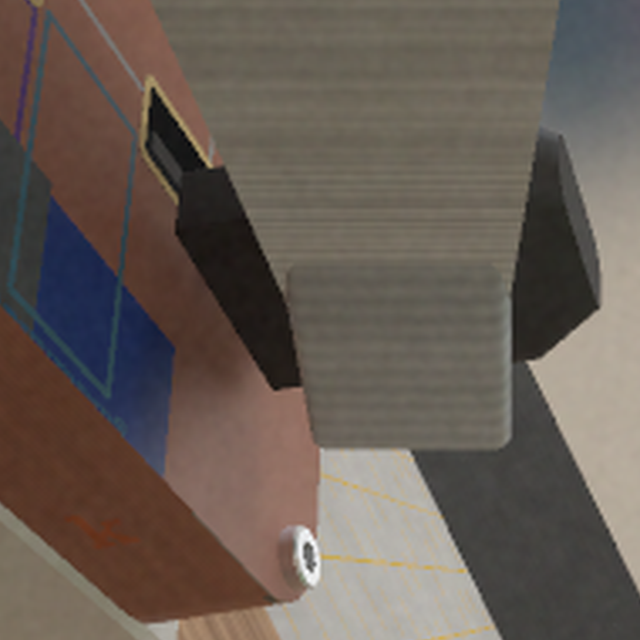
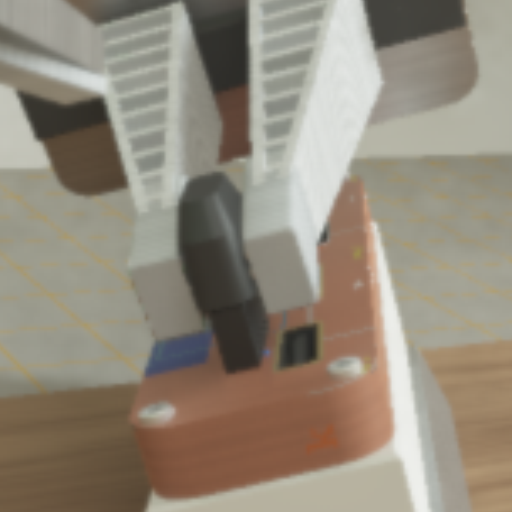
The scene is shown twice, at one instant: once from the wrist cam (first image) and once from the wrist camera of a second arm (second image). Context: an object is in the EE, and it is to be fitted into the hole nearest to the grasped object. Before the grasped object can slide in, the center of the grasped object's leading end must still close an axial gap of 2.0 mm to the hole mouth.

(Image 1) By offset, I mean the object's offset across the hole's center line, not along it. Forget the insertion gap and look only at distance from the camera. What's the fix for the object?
Move it away from the camera.

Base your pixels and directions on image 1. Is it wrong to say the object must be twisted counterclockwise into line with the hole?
No

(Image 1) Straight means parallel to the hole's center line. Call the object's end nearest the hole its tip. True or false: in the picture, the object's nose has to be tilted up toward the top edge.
False

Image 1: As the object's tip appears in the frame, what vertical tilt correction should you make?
Tip tilted down

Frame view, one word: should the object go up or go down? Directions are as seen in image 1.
up

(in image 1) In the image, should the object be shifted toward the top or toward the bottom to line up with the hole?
Toward the top

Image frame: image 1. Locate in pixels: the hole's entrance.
(207, 203)

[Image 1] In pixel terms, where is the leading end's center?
(228, 288)

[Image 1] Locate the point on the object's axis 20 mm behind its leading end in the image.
(454, 247)

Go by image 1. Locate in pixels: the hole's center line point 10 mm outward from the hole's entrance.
(314, 179)

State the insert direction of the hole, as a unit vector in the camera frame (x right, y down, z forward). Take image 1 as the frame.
[-0.96, 0.14, 0.25]

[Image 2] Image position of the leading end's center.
(248, 349)

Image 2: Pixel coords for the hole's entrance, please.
(298, 345)

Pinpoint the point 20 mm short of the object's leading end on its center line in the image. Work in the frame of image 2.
(218, 245)

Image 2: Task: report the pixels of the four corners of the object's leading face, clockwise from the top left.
(237, 331), (270, 324), (261, 368), (226, 375)

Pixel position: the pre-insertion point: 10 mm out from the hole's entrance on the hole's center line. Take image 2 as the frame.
(284, 293)

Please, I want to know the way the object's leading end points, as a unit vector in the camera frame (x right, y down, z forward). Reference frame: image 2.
[0.27, 0.86, 0.44]

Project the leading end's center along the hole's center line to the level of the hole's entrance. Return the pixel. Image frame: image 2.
(251, 359)

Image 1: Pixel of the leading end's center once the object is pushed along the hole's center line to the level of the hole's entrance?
(207, 293)
